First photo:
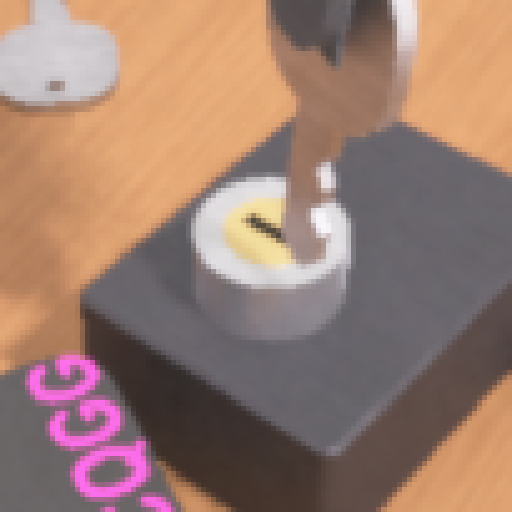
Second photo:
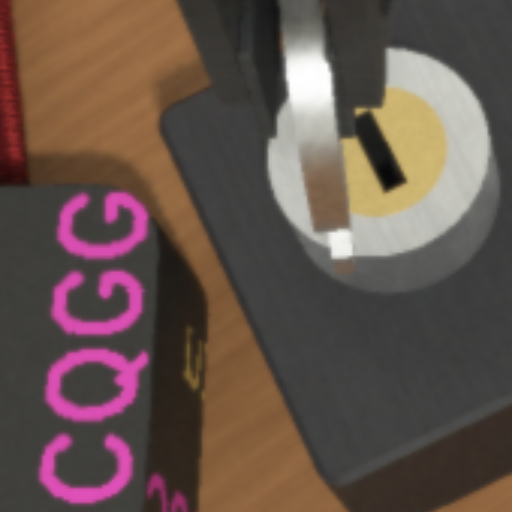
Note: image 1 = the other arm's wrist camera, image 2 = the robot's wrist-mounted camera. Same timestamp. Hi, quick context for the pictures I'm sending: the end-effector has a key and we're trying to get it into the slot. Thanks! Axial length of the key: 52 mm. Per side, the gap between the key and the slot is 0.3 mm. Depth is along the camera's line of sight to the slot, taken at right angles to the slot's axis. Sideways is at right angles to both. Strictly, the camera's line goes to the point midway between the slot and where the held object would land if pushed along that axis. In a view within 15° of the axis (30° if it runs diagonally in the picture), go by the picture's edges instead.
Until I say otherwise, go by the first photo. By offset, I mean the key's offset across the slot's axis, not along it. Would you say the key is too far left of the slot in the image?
No
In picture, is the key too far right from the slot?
Yes
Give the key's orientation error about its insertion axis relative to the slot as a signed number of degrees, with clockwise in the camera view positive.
18°
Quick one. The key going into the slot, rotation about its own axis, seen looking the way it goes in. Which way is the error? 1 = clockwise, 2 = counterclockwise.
1
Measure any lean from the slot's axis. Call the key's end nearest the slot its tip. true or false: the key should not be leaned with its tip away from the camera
false
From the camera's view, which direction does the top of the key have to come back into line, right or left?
Left
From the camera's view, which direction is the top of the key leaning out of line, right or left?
Right
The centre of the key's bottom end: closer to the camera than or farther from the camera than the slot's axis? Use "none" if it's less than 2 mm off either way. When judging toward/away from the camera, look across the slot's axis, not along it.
Closer
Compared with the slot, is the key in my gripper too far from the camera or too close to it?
It's too close to the camera.
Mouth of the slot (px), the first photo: [271, 231]
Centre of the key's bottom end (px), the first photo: [301, 260]
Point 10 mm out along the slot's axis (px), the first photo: [273, 181]
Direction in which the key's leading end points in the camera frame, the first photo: [-0.03, 0.76, 0.65]
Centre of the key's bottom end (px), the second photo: [343, 248]
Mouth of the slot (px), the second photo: [377, 151]
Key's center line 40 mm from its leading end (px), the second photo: [309, 48]
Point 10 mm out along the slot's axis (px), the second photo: [362, 111]
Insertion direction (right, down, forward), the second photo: [0.12, 0.25, 0.96]
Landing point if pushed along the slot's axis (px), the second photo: [355, 271]
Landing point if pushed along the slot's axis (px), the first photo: [299, 293]
